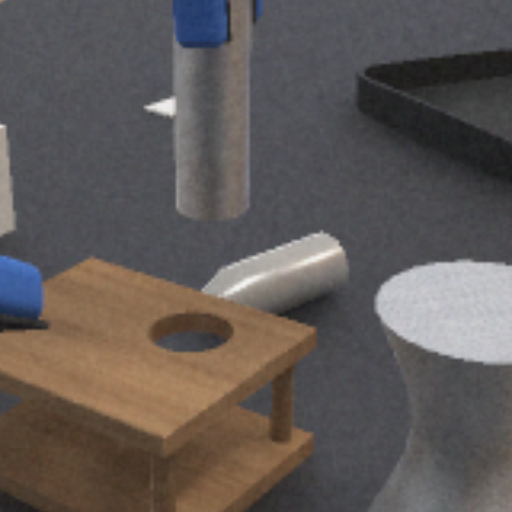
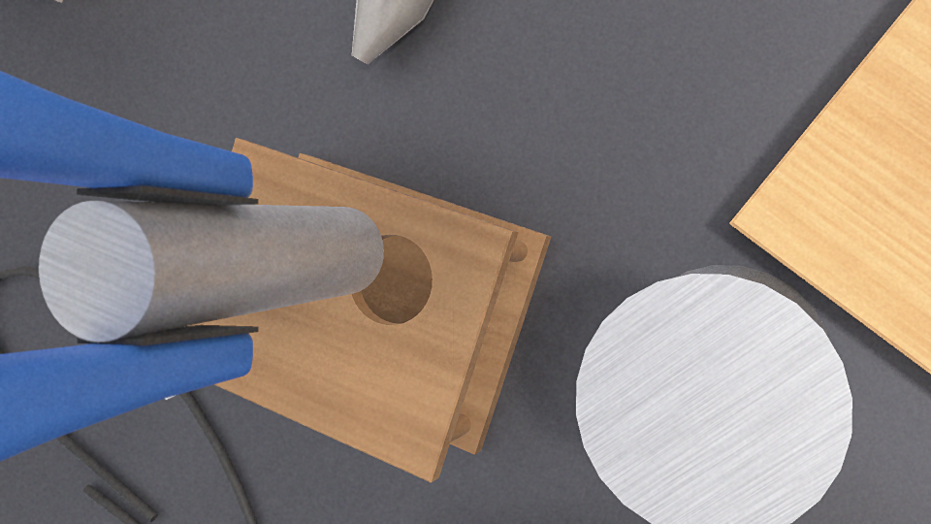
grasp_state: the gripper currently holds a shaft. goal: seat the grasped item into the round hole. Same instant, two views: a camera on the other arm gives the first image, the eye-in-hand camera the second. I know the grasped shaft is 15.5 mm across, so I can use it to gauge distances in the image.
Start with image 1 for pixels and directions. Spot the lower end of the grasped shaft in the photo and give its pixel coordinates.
(212, 205)

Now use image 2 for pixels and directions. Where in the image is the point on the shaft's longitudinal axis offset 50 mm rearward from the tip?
(161, 266)

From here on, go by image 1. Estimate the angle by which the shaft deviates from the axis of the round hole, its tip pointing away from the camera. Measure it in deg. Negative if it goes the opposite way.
3

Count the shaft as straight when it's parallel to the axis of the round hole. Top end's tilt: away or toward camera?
toward

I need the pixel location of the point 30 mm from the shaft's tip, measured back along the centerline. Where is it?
(211, 71)

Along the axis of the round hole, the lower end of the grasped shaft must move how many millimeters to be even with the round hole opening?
28.3 mm

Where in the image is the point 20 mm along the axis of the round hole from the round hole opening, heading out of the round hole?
(188, 249)

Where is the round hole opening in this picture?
(190, 331)

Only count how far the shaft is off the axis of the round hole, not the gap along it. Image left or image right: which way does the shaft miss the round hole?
Image right

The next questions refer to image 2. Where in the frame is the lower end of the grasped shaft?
(343, 250)

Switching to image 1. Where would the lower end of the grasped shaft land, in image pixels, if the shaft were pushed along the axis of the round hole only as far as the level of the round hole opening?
(214, 322)

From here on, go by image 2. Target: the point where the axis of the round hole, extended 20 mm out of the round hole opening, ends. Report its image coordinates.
(346, 281)

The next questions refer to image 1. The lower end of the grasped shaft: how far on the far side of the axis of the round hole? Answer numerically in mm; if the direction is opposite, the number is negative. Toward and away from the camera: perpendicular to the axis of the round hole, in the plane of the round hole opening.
4.0

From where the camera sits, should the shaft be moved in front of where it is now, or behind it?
in front

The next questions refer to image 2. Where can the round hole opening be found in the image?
(390, 279)

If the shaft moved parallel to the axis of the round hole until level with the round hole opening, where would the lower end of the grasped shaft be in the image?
(406, 252)

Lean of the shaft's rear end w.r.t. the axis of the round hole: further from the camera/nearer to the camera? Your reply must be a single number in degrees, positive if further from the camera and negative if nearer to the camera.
-1
